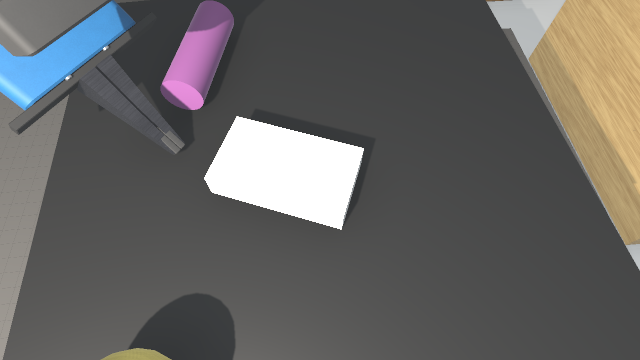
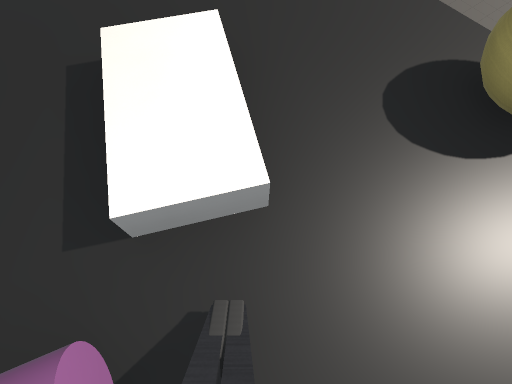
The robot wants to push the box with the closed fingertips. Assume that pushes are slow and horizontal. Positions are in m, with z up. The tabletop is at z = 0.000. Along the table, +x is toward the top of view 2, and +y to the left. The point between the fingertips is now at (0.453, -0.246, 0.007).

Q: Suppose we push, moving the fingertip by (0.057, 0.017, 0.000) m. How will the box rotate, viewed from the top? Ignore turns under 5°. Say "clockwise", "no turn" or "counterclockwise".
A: no turn

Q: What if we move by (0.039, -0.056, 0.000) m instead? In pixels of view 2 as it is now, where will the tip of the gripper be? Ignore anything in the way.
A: (362, 212)

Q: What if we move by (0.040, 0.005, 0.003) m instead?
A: (220, 207)

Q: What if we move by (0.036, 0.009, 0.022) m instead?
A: (203, 196)

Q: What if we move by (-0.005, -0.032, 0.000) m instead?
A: (315, 324)
